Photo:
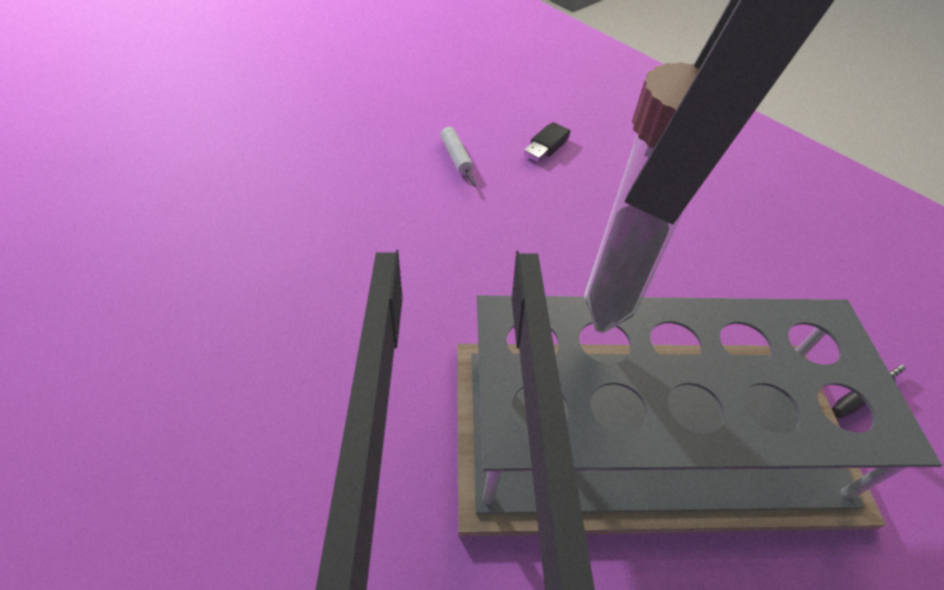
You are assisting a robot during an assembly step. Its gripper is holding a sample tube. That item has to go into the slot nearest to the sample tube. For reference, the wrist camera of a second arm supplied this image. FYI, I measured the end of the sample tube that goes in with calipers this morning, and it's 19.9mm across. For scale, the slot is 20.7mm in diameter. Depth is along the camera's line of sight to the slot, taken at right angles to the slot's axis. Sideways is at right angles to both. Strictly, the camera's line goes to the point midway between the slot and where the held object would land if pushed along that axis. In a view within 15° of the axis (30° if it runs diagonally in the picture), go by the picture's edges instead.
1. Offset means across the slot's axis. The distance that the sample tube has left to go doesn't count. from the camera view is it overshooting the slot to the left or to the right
to the left
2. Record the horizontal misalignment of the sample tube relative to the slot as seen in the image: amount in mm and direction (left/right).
3.6 mm left
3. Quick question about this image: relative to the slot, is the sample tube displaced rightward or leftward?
It's displaced leftward.
